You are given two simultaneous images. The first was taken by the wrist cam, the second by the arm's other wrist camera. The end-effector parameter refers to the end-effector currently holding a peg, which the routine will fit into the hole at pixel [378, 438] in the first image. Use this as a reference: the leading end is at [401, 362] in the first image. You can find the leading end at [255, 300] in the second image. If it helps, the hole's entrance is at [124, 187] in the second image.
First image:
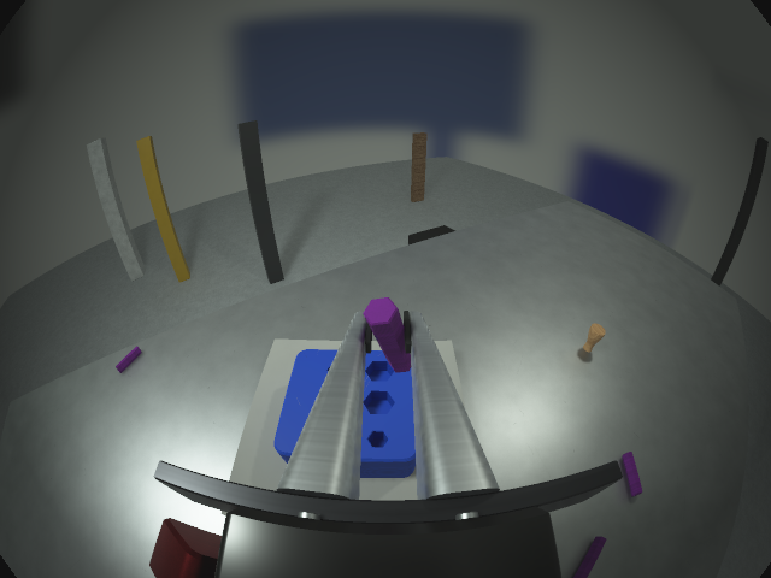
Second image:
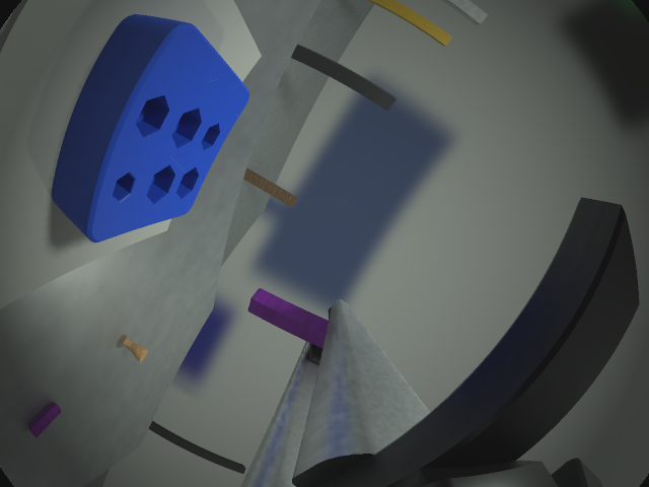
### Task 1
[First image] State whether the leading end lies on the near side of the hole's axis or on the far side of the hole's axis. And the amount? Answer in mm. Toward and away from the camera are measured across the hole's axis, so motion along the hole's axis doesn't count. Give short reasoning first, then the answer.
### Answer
The first image: leading end at [401, 362], hole at [378, 438]
The second image: leading end at [255, 300], hole at [124, 187]
Let g be the gap along the axis, d the offset away from the first image's camera, and s the offset to the right in the first image
s ≈ 13.5 mm
In the first image it looks 36.2 mm out along the axis: 0.42 g + 0.91 d - 0.07 s = 36.2
In the second image it looks 66.7 mm out along the axis: 0.78 g + 0.56 d + 0.27 s = 66.7
Solving: g = 77.1 mm, d = 5.2 mm
=> Far side, 5.2 mm

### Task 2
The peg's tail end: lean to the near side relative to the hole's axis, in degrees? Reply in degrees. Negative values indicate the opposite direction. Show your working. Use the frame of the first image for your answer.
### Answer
Leading end at [401, 362]
30 mm back along its center line: [389, 333]
If it were straight, that would be at [404, 315]
The difference has a component of 14.1 px to the near side
At about 1.67 px/mm, that's 14.1 / 1.67 = 8.4 mm
Its tail end leans asin(8.4 / 30) = 16° that way, so its leading end points to the far side
=> 16

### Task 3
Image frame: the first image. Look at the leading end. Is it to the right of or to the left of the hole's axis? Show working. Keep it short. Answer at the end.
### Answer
Leading end at [401, 362], hole at [378, 438]
Gap along the axis ≈ 76.9 mm
Pushed straight in, it lands at [397, 431]
Its miss has a component of 19.7 px right
Scale that way ≈ 1.47 px/mm
Offset = 19.7 / 1.47 = 13.4 mm
=> Right

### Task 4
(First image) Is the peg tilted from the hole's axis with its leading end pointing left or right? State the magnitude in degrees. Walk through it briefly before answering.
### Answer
Leading end at [401, 362]
30 mm back along its center line: [389, 333]
If it were straight, that would be at [404, 315]
The difference has a component of 15.0 px left
At about 2.46 px/mm, that's 15.0 / 2.46 = 6.1 mm
Its tail end leans asin(6.1 / 30) = 12° that way, so its leading end points right
=> Right, 12°
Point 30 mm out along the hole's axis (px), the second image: [169, 219]
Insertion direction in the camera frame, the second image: [-0.85, -0.50, -0.15]
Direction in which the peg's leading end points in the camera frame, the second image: [-0.91, -0.38, 0.17]
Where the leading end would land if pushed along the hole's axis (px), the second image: [124, 212]
